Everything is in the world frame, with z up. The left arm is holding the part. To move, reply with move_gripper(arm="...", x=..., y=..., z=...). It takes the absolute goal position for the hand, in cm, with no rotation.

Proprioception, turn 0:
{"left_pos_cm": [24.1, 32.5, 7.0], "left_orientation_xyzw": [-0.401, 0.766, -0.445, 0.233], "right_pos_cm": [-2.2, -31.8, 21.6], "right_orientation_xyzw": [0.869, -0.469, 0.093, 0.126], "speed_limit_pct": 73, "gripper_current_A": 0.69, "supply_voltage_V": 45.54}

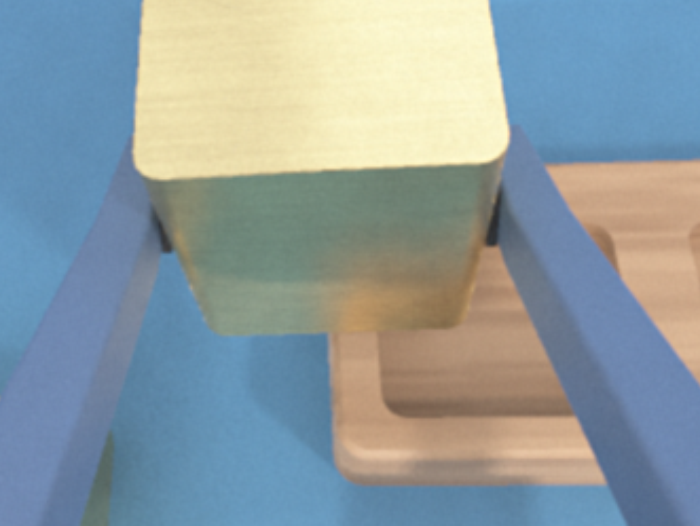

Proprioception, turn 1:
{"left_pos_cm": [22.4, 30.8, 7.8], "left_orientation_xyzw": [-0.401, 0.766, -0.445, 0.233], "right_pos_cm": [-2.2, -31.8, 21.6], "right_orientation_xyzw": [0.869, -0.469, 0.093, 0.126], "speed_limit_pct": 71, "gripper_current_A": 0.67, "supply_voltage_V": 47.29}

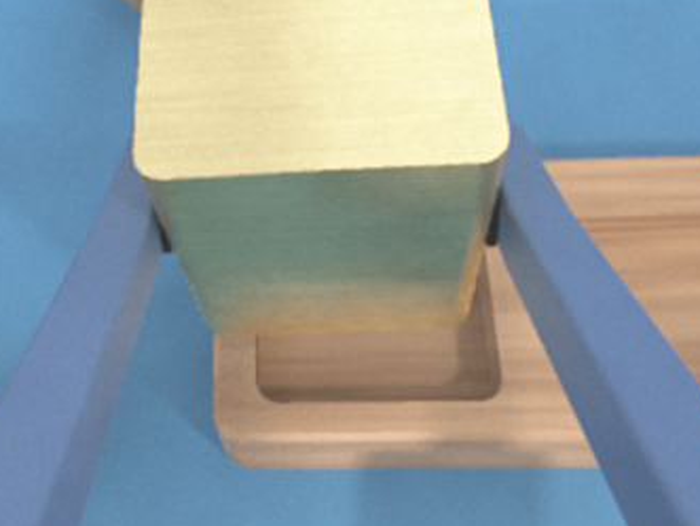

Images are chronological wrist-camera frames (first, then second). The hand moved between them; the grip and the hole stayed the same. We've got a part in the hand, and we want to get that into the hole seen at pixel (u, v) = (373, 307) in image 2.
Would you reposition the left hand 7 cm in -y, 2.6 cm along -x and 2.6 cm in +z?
move_gripper(arm="left", x=19.8, y=23.8, z=10.4)
